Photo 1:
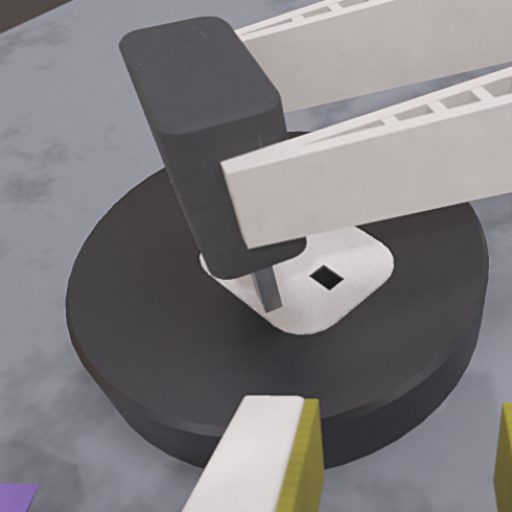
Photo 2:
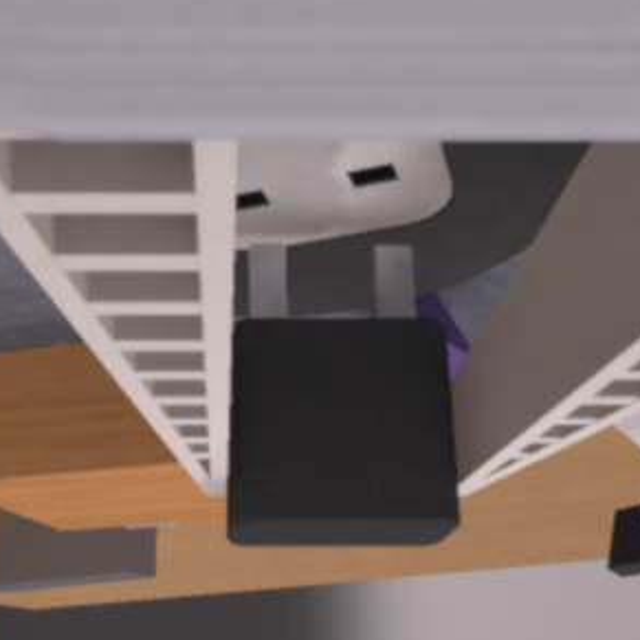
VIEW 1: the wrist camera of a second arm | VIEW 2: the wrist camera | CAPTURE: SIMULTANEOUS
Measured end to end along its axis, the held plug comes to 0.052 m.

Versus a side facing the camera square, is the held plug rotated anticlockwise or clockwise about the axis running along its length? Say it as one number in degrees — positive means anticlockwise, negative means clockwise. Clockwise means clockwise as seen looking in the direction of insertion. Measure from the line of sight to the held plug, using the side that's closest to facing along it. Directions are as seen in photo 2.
-7

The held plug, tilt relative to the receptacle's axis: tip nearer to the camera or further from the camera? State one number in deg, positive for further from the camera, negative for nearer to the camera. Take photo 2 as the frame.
0

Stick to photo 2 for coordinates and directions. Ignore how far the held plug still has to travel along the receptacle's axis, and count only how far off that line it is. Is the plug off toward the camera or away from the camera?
away from the camera

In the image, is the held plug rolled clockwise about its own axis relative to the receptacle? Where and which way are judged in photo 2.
Yes

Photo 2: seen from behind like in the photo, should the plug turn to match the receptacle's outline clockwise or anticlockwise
anticlockwise
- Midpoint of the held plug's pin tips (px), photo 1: (254, 270)
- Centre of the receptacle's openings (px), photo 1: (296, 256)
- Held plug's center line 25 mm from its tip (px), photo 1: (230, 187)
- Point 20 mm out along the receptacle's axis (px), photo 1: (283, 195)
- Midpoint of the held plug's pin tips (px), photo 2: (329, 248)
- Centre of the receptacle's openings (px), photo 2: (307, 188)
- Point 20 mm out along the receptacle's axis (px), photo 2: (311, 298)
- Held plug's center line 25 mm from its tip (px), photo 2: (333, 381)
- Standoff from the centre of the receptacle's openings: 5 mm
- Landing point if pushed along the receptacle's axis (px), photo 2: (328, 223)
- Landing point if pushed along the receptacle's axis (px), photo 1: (258, 284)

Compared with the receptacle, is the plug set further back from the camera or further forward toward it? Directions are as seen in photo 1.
Further forward

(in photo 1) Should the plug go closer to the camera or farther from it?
Farther
